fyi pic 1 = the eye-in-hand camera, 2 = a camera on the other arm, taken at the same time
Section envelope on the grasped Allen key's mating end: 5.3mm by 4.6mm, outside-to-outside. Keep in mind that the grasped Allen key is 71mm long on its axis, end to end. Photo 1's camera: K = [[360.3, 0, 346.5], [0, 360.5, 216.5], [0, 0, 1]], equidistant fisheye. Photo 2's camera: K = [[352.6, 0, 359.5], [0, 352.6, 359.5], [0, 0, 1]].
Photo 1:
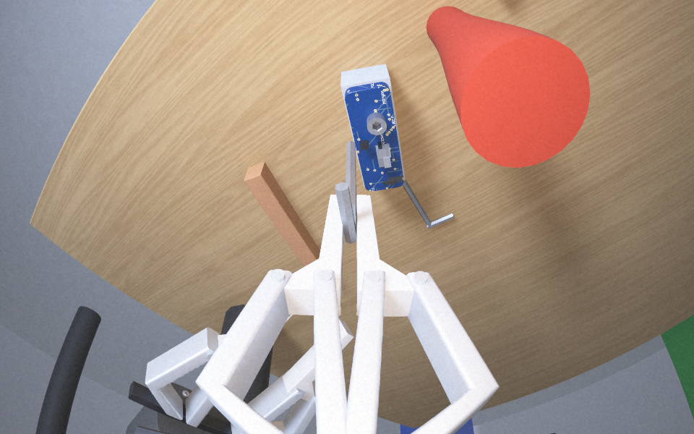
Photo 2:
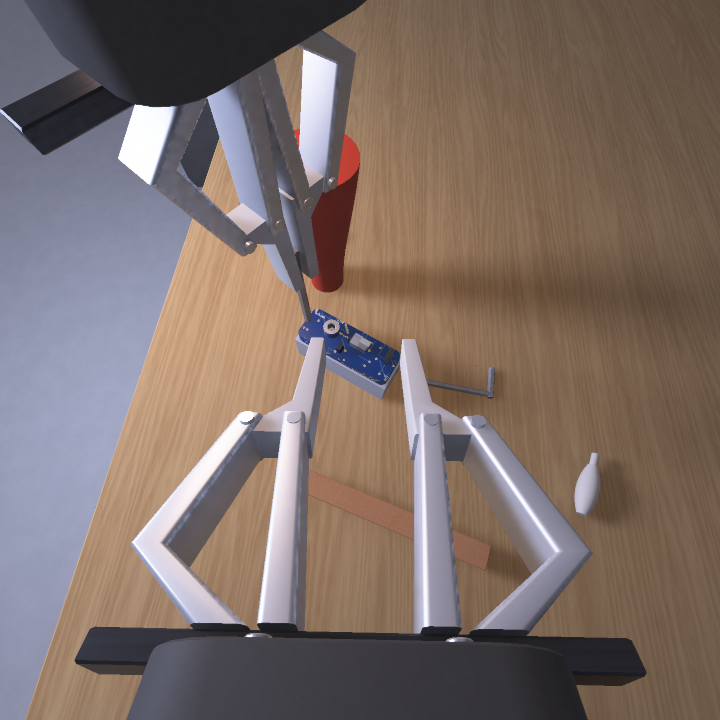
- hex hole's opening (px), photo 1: [376, 126]
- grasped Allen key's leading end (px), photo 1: [351, 144]
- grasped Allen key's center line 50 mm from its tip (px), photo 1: [350, 204]
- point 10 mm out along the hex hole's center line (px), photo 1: [378, 134]
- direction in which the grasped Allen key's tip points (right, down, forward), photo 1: [0.01, -0.67, 0.74]
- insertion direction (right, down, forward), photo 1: [0.00, -0.67, 0.74]
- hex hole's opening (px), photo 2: [331, 326]
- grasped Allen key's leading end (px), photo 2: [308, 319]
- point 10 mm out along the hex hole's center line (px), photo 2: [330, 320]
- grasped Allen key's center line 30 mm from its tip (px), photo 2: [302, 295]
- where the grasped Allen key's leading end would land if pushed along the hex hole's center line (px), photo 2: [312, 337]
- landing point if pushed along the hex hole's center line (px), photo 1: [350, 120]
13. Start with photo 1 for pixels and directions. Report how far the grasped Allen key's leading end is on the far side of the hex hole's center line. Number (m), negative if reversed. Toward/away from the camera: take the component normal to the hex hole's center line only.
-0.0054
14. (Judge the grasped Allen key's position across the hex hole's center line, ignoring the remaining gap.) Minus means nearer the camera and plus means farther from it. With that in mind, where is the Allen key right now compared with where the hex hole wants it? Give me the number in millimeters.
-5.4 mm
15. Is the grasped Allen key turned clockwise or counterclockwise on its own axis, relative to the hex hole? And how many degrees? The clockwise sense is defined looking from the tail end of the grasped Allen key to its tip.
Unclear from this view: somewhere between 31.0 degrees clockwise and 1.0 degrees counterclockwise. A closer look or another angle would help.
